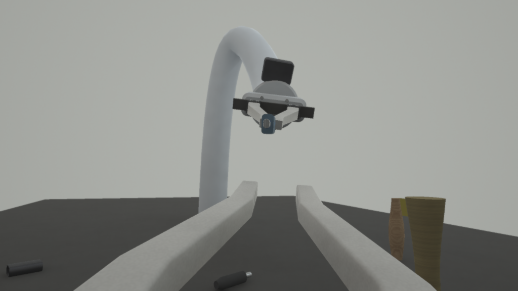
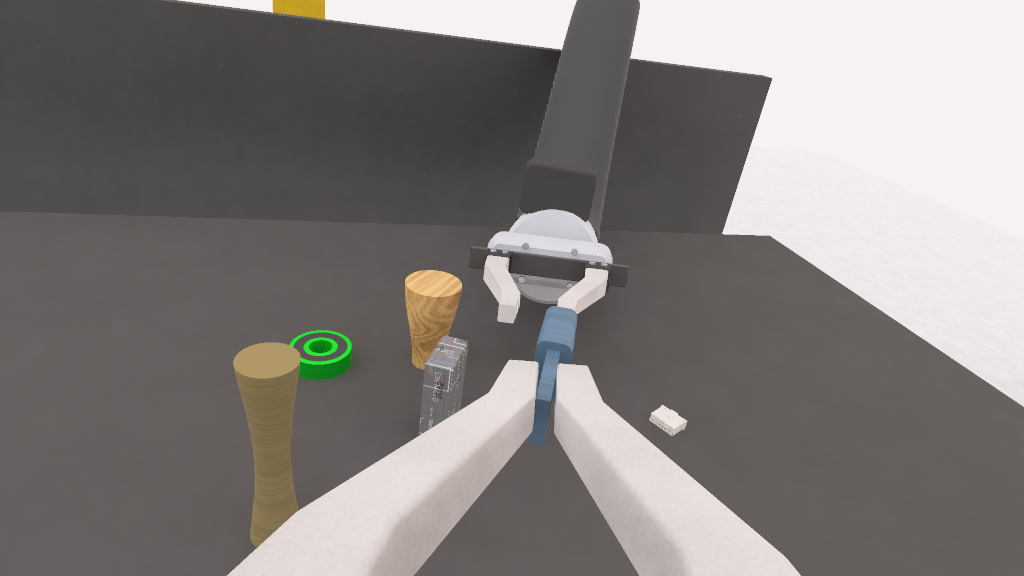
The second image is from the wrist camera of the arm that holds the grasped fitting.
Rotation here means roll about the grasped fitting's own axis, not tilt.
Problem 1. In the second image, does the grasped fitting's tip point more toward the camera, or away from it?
Away

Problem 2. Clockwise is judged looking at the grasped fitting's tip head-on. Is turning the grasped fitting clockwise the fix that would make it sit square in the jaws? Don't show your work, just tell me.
Yes
